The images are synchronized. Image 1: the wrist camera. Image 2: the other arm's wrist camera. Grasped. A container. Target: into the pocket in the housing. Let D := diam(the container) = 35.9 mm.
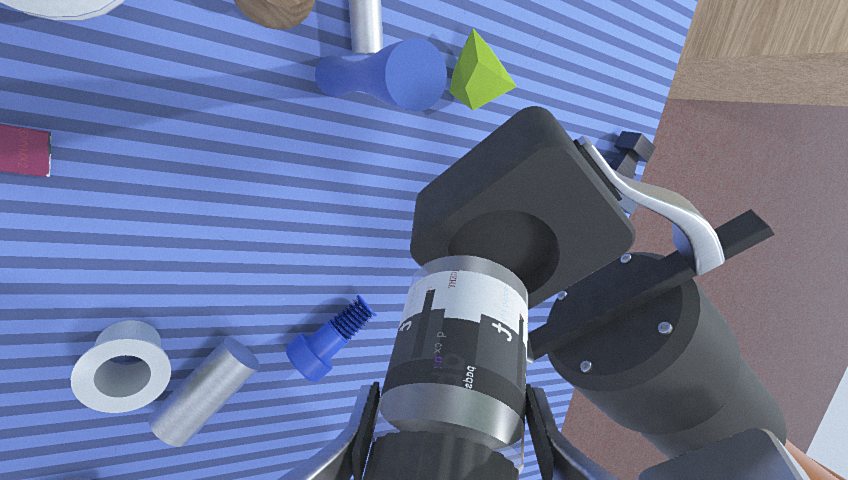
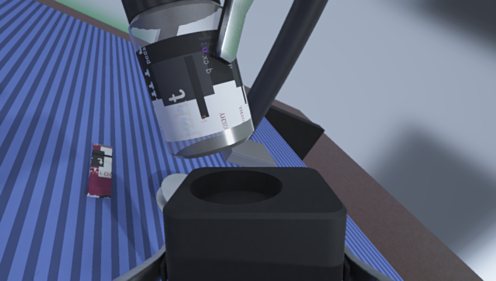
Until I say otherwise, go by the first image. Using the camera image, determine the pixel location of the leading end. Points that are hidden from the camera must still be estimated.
[468, 291]
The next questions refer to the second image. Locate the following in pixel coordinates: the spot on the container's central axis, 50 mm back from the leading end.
[177, 17]
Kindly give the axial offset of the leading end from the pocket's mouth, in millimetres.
15.0 mm
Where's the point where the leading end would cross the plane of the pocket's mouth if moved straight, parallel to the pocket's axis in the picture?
[214, 178]
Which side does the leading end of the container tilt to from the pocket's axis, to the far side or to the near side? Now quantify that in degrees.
Far side, 1°
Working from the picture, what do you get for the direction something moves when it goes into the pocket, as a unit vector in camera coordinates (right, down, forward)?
[0.01, 0.98, 0.20]
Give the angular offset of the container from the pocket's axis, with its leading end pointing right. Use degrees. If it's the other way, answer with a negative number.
+14
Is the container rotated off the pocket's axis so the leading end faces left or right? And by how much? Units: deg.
Right, 14°
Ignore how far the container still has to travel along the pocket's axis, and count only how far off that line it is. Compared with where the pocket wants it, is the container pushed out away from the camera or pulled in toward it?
Pushed out
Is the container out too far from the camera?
Yes
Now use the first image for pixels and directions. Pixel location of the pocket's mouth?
[502, 258]
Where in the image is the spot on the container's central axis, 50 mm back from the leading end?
[443, 459]
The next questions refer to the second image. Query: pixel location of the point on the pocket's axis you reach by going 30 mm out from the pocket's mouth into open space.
[235, 109]
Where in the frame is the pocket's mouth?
[236, 184]
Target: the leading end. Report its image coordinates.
[213, 144]
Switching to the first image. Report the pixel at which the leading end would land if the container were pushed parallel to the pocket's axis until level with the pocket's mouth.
[467, 262]
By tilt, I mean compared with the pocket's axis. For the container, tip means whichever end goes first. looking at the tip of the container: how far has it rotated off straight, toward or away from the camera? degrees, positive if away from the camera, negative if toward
-10°
